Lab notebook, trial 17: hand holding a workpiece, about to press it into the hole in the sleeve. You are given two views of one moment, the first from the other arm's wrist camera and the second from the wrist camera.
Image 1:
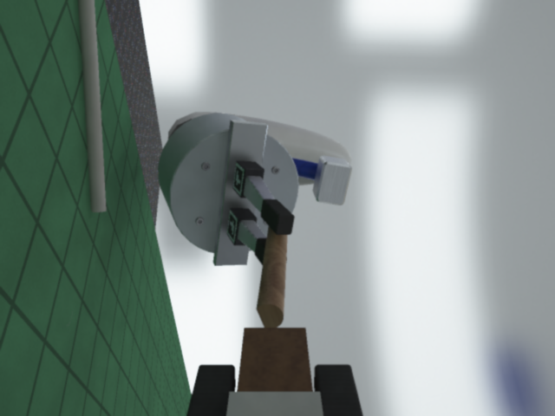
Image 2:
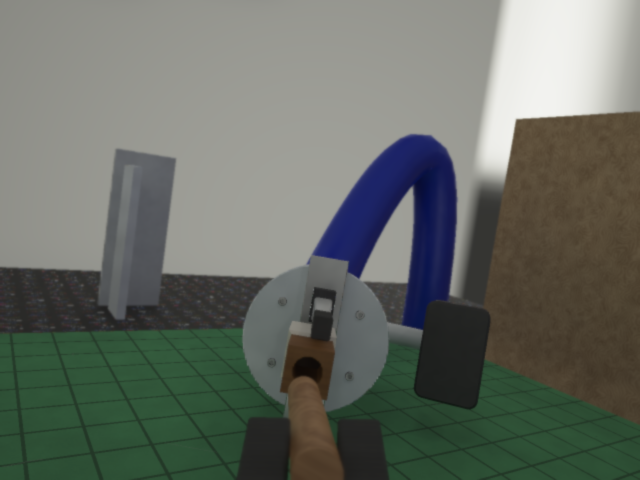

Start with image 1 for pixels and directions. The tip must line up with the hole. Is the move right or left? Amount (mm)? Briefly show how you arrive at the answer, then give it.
Tip at (268, 316), hole at (274, 353)
Gap along the axis ≈ 21.1 mm
Pushed straight in, it lands at (267, 355)
Its miss has a component of 7.2 px left
Scale that way ≈ 3.27 px/mm
Offset = 7.2 / 3.27 = 2.2 mm
So: Right, 2.2 mm

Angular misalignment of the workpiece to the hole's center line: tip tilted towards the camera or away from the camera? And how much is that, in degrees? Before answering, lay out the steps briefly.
Tip at (268, 316)
50 mm back along its center line: (275, 250)
If it were straight, that would be at (270, 255)
The difference has a component of 5.7 px towards the camera
At about 2.0 px/mm, that's 5.7 / 2.0 = 2.8 mm
Its back end leans asin(2.8 / 50) = 3° that way, so its tip points away from the camera
So: Away, 3 degrees

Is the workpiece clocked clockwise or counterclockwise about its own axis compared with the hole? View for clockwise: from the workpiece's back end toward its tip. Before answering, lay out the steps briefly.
Across its tip, its midline runs from (257, 319) to (279, 313)
Matched to the hole, that would run from (256, 316) to (280, 317)
So it's rolled about 20° clockwise
So: Clockwise

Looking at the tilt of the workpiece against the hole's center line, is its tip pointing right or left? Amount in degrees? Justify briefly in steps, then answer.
Tip at (268, 316)
50 mm back along its center line: (275, 250)
If it were straight, that would be at (270, 255)
The difference has a component of 5.1 px right
At about 2.19 px/mm, that's 5.1 / 2.19 = 2.3 mm
Its back end leans asin(2.3 / 50) = 3° that way, so its tip points left
So: Left, 3 degrees
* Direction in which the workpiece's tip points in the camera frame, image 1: [-0.05, 0.37, -0.93]
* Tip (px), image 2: (303, 392)
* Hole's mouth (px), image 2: (307, 372)
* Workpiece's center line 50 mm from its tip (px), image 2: (310, 438)
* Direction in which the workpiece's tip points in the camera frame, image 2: [-0.06, 0.08, 0.99]
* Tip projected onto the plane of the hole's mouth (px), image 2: (304, 377)
